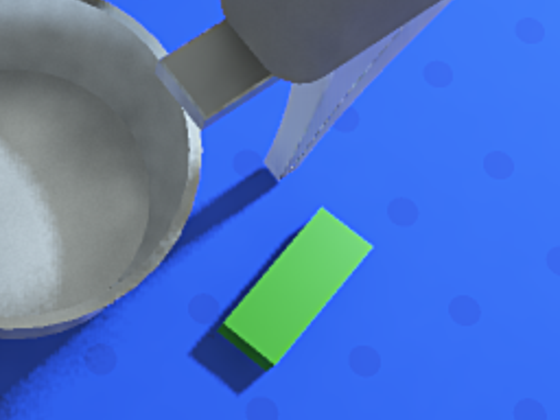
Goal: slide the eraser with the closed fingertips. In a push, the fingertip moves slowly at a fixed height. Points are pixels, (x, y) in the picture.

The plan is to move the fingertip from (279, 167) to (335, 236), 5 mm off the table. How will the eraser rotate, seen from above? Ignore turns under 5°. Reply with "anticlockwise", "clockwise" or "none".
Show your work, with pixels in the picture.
In the picture, it goes mostly down.
The center of mass is at (294, 289).
The push's line passes right of the center of mass.
Pushing down, right of the center of mass, turns it clockwise.
Answer: clockwise
